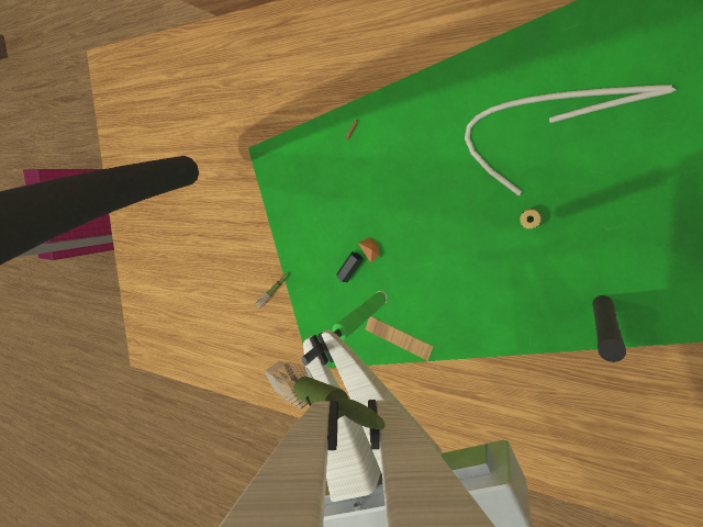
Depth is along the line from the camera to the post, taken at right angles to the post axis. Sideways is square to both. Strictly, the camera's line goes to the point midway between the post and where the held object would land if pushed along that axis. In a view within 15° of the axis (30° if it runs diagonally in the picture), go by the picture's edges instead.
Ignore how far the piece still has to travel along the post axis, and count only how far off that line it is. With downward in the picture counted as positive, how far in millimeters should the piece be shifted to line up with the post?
+2.5 mm

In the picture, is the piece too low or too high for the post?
It's too high in the picture.

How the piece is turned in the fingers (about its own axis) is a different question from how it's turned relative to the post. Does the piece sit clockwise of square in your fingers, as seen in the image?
No

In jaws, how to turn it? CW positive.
+29°

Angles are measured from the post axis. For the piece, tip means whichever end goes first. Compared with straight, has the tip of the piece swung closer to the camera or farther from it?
farther

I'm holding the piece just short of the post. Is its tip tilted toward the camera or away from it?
Away from the camera.

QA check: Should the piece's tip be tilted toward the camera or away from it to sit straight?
The tip should be tilted 47° toward the camera.
